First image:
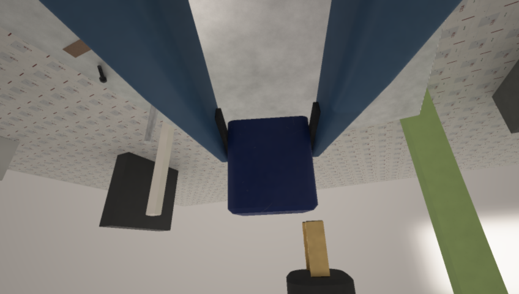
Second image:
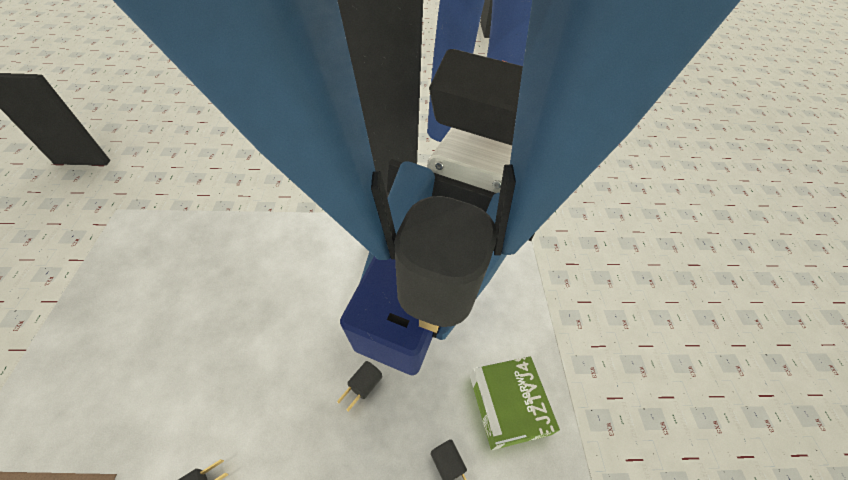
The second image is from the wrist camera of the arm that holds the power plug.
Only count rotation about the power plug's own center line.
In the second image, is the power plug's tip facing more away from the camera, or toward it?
away
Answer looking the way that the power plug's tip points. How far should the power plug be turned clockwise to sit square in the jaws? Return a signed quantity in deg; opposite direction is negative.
-21
